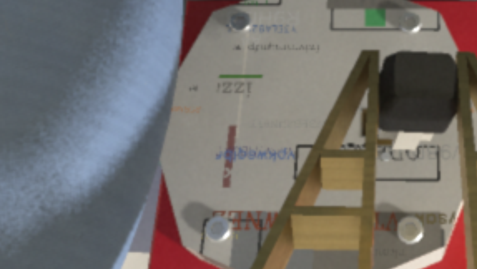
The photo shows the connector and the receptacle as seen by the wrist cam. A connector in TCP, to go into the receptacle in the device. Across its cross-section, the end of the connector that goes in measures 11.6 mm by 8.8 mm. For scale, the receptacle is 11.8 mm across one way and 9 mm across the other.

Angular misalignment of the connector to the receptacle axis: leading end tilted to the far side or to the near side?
Far side

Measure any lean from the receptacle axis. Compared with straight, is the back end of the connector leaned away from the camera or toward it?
Toward the camera

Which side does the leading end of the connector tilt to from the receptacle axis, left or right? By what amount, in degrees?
Left, 7 degrees

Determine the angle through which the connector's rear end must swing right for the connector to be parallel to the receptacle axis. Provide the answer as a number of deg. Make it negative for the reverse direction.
-7

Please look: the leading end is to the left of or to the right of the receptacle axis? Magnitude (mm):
Right, 4.1 mm

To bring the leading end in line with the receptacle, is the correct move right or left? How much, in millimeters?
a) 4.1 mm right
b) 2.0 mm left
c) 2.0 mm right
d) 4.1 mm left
d

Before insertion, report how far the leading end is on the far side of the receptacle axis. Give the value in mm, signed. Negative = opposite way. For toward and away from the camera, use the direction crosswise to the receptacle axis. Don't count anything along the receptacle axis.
-5.8

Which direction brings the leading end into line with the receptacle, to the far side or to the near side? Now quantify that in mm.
Far side, 5.8 mm

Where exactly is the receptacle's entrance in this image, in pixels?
(386, 122)

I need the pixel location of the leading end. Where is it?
(404, 125)

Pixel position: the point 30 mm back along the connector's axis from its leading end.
(422, 80)

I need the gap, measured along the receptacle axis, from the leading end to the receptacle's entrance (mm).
14.6 mm

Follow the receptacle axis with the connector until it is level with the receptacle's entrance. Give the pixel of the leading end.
(404, 145)

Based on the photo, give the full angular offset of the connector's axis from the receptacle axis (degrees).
7 degrees
